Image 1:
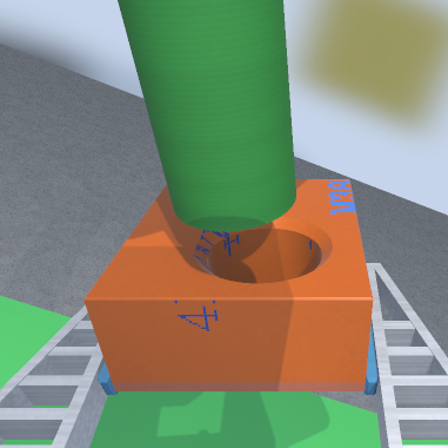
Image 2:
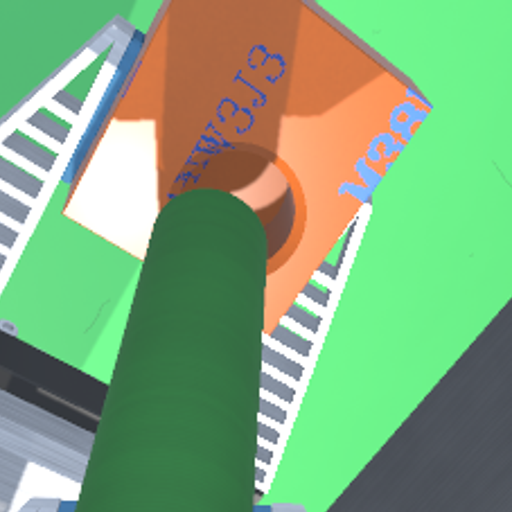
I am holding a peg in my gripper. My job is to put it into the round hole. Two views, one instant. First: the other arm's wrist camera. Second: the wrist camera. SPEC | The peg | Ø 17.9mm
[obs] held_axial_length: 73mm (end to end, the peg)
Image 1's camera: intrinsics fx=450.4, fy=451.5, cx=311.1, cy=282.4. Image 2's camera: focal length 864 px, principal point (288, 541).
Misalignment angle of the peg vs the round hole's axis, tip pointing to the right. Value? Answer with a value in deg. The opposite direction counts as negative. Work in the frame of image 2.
5
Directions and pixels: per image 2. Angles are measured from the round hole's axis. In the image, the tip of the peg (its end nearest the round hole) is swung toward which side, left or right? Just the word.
right
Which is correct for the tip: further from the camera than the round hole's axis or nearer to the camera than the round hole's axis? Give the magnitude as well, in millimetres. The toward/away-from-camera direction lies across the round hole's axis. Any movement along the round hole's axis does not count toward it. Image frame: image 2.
0.9 mm further
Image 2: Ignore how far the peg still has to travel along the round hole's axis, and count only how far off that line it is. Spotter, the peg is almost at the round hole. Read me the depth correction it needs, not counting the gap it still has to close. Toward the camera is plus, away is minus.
+0.9 mm
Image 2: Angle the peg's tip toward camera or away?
away
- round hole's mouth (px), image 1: (264, 245)
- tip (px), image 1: (235, 197)
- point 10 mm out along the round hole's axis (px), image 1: (260, 188)
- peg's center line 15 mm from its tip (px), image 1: (218, 91)
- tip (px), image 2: (209, 246)
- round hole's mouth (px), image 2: (237, 216)
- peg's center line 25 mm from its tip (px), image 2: (195, 331)
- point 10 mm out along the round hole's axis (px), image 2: (239, 239)
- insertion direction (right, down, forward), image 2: [-0.09, -0.65, 0.76]
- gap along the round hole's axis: 9.9 mm
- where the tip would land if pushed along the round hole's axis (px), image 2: (208, 223)
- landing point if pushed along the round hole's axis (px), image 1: (241, 256)
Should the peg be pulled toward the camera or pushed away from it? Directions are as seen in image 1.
pushed
